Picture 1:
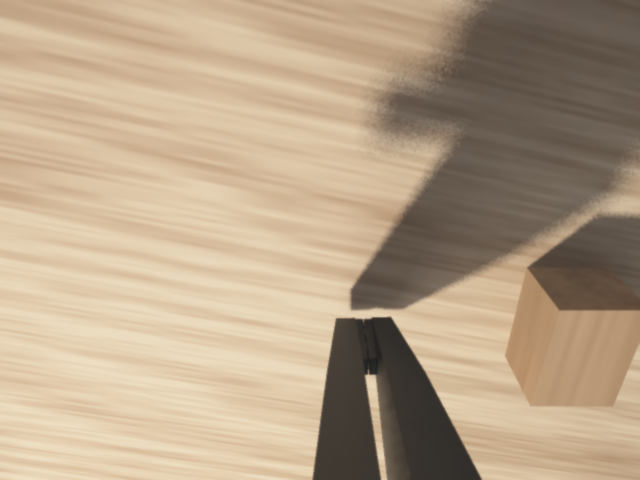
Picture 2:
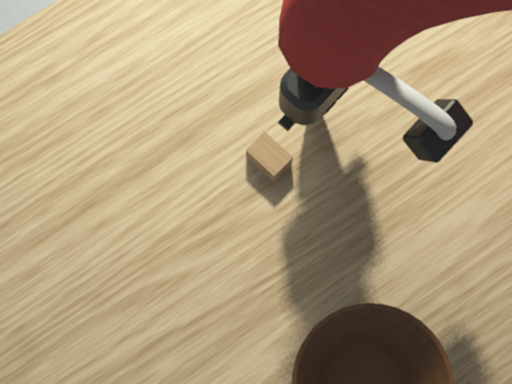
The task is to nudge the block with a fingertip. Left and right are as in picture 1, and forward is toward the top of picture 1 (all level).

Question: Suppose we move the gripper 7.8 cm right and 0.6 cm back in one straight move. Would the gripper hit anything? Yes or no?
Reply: Yes
